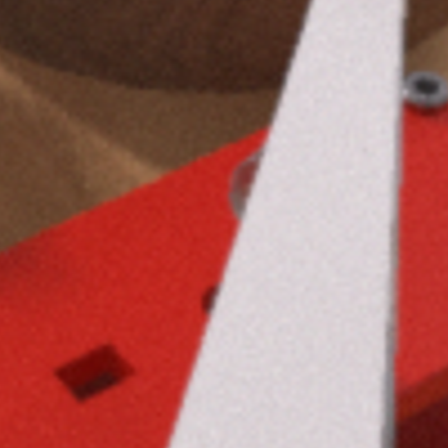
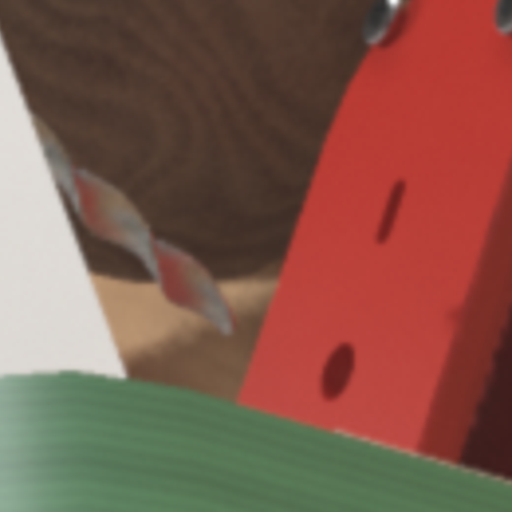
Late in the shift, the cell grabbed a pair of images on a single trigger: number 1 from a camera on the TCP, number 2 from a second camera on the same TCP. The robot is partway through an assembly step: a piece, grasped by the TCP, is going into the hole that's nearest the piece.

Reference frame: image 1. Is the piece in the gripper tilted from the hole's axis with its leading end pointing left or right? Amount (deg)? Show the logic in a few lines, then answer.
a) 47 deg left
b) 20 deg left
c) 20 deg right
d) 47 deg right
Leading end at (239, 205)
10 mm back along its center line: (288, 129)
If it were straight, that would be at (248, 119)
The difference has a component of 40.6 px right
At about 11.68 px/mm, that's 40.6 / 11.68 = 3.5 mm
Its rear end leans asin(3.5 / 10) = 20° that way, so its leading end points left
Answer: b
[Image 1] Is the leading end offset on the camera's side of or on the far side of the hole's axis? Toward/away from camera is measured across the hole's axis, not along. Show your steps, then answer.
Image 1: leading end at (239, 205), hole at (231, 303)
Image 2: leading end at (225, 320), hole at (337, 372)
Let g be the gap along the axis, d the offset away from image 1's camera, and s the offset to the right in image 1
s ≈ -0.1 mm
In image 1 it looks 8.4 mm out along the axis: 0.7 g + 0.71 d = 8.4
In image 2 it looks -0.5 mm across the axis (down is positive): -0.58 d - 0.81 s = -0.5
Solving: g = 11.0 mm, d = 1.0 mm
Answer: far side
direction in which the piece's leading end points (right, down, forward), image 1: [-0.45, 0.74, 0.50]
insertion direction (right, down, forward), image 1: [-0.11, 0.83, 0.54]
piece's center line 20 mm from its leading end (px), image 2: (74, 183)
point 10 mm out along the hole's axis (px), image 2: (237, 331)
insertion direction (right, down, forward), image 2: [0.89, 0.39, 0.23]
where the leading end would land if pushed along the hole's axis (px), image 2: (334, 364)
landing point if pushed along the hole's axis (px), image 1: (230, 294)
